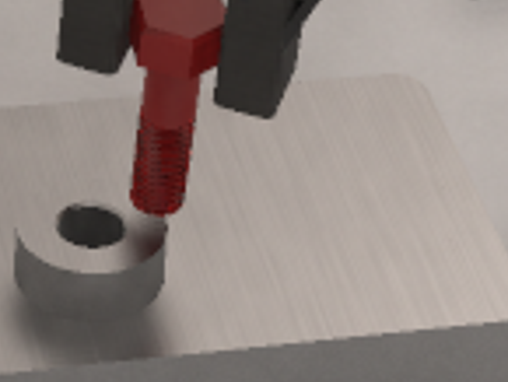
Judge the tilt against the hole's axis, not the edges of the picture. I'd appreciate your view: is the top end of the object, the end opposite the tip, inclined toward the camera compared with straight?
Yes
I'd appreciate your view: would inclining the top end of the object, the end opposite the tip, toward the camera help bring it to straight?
No
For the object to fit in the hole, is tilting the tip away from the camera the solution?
No
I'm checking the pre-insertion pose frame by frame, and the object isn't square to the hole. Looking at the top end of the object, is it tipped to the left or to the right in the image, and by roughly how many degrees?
To the right, about 3°
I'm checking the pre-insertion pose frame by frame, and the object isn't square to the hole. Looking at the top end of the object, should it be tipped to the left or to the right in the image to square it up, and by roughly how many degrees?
To the left, about 3°
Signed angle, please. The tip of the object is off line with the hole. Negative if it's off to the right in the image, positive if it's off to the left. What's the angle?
3°
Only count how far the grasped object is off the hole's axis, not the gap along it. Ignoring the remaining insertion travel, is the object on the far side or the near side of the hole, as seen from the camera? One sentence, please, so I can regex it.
It is on the far side.
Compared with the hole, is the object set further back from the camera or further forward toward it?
Further back
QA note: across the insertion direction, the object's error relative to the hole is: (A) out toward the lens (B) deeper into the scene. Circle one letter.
B
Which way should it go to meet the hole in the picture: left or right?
Left
